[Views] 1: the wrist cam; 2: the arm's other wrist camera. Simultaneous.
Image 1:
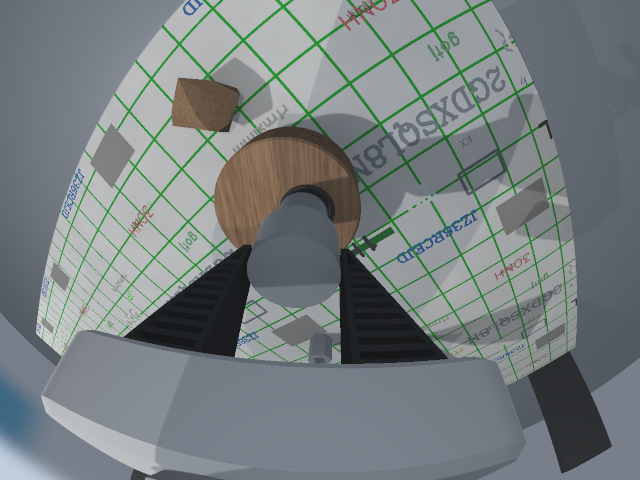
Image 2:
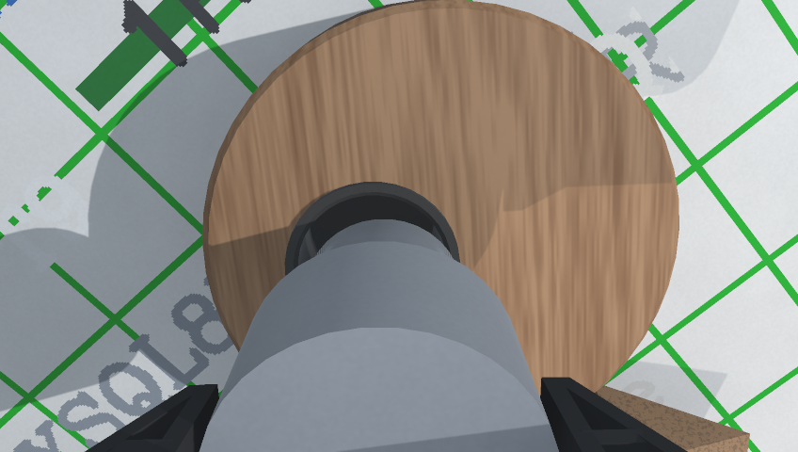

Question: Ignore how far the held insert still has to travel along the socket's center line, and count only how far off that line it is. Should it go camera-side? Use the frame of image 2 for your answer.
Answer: Yes.
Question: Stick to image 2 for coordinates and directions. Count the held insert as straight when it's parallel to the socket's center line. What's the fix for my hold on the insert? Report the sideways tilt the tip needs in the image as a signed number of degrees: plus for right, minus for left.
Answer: -1.8°
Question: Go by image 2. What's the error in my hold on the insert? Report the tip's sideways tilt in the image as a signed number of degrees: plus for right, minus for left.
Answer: 1.8°
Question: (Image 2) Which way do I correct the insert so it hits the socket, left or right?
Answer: left
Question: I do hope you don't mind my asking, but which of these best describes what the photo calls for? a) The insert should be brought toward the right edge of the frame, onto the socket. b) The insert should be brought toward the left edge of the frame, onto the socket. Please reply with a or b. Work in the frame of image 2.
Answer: b
